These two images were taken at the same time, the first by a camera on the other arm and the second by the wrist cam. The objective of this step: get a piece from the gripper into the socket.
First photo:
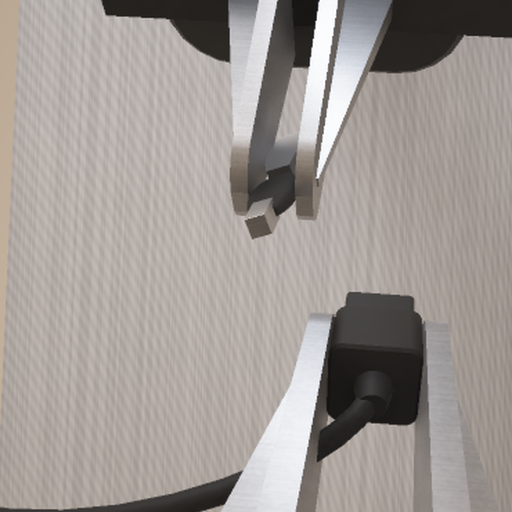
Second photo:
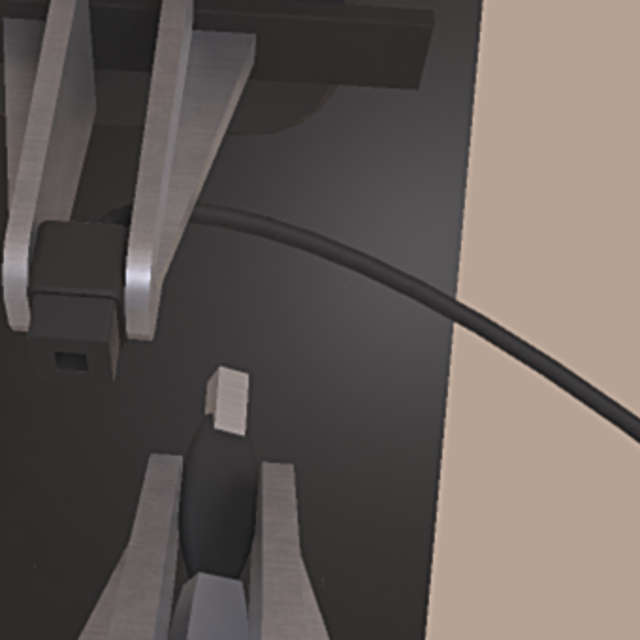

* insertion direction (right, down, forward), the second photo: [0.08, -0.90, 0.42]
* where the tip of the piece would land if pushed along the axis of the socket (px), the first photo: [248, 246]
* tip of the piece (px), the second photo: [228, 377]
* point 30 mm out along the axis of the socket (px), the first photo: [382, 264]
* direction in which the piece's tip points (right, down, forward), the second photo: [0.08, -0.91, 0.41]
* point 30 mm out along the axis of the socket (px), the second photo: [46, 519]
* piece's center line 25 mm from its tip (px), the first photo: [276, 190]

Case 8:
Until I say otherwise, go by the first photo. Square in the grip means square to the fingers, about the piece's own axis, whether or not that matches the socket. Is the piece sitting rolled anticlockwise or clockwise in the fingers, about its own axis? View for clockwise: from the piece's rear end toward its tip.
clockwise

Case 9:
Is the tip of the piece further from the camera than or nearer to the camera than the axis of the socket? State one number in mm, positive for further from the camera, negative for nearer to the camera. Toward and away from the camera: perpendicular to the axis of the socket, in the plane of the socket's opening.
-10

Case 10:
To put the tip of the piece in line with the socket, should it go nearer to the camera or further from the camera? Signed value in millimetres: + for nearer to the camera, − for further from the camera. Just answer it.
-10
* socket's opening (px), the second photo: [71, 362]
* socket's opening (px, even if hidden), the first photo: [378, 323]

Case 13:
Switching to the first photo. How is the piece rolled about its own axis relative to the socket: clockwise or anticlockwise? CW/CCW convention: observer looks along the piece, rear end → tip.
clockwise
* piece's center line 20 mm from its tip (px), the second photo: [219, 495]
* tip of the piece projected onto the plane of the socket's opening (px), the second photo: [232, 320]
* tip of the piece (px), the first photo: [258, 226]

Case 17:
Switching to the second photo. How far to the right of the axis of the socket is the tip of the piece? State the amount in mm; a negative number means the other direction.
26
